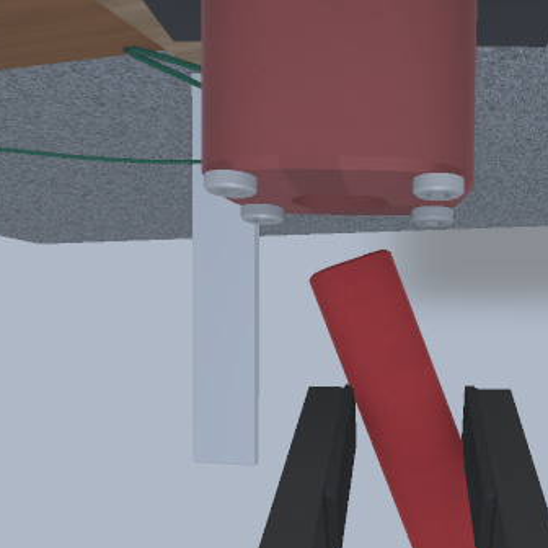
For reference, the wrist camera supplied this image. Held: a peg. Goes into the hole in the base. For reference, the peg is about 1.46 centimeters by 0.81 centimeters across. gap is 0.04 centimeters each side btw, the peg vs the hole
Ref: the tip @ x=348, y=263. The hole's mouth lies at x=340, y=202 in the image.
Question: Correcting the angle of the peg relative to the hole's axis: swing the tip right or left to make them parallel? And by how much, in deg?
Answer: right, 21°
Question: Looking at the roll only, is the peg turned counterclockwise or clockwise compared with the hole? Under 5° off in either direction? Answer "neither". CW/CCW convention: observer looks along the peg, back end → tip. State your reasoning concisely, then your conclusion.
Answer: Across its tip, its midline runs from x=311, y=276 to x=385, y=251
Matched to the hole, that would run from x=311, y=277 to x=386, y=249
So it's rolled about 14° clockwise
Answer: clockwise
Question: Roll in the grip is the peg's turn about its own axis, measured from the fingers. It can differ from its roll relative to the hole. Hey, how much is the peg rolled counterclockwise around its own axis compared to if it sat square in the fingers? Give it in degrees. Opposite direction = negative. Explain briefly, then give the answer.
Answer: Across its tip, its midline runs from x=311, y=276 to x=385, y=251
Square in the fingers, that would run from x=311, y=277 to x=386, y=249
So it's rolled about 14° clockwise
Answer: -14
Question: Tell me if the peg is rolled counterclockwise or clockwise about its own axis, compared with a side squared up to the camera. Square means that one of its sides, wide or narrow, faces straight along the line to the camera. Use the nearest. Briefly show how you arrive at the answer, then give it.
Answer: Across its tip, its midline runs from x=311, y=276 to x=385, y=251
Square to the camera, that would run from x=311, y=277 to x=386, y=249
So it's rolled about 12° clockwise
Answer: clockwise
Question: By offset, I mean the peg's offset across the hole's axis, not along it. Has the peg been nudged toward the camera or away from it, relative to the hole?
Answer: Away from it
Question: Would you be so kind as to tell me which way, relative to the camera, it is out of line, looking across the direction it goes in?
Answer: Away from the camera
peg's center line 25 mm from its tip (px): x=402, y=403
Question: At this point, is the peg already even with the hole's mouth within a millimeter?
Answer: no
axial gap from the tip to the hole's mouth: 8.7 mm
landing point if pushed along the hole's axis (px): x=349, y=210
